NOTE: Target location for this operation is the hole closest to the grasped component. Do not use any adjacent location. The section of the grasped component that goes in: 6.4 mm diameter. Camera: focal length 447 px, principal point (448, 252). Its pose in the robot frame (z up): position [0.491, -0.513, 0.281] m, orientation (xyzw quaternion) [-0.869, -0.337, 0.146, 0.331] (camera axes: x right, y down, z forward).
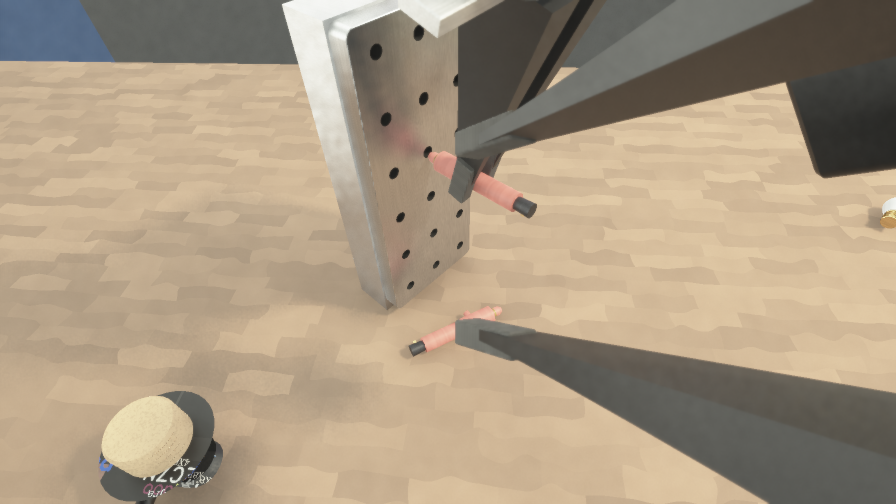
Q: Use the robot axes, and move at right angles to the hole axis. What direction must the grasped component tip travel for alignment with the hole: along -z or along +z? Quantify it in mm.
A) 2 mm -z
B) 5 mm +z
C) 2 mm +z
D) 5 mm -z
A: C
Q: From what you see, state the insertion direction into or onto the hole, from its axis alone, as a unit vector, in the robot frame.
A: [-1.00, 0.00, 0.00]
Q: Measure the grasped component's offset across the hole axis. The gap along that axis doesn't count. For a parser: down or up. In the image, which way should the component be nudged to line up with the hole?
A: up
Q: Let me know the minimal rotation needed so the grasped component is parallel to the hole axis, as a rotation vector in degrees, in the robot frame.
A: [0, 0, 0]
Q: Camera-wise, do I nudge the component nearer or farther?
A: nearer
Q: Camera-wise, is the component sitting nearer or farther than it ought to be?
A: farther
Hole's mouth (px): (427, 151)
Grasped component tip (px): (430, 155)
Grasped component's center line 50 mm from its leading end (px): (497, 192)
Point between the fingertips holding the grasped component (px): (471, 184)
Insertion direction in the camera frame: [-0.73, -0.49, 0.48]
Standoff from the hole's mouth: 2 mm
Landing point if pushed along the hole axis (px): (428, 154)
